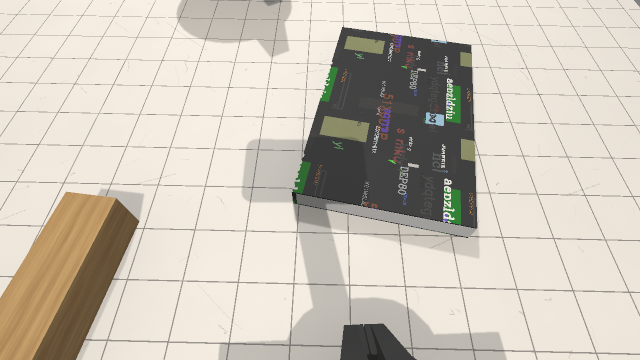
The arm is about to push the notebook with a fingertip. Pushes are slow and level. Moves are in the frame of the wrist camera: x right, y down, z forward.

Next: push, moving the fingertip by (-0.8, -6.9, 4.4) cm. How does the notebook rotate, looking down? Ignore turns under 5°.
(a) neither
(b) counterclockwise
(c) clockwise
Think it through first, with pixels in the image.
The push goes from (363, 334) to (337, 159).
In the image, it goes mostly up.
The center of mass is at (393, 113).
The push's line passes left of the center of mass.
Pushing up, left of the center of mass, turns it clockwise.
Answer: c

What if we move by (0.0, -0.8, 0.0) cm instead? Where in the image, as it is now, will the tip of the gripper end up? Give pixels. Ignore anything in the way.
(363, 314)

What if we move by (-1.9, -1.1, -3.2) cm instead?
(311, 346)

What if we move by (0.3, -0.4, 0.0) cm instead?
(371, 322)
